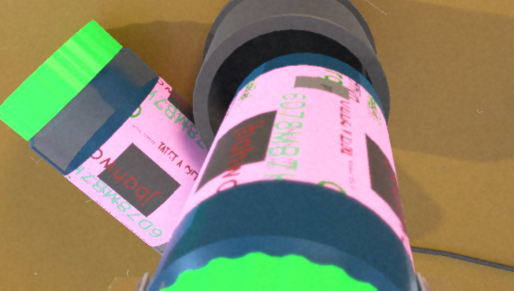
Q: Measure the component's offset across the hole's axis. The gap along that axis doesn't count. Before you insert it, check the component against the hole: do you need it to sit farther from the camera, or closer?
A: Closer

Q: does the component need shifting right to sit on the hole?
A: no

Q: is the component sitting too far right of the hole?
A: yes

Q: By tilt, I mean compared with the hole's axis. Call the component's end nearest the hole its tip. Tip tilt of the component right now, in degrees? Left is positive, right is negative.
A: -6°

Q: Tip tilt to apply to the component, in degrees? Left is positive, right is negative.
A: +6°
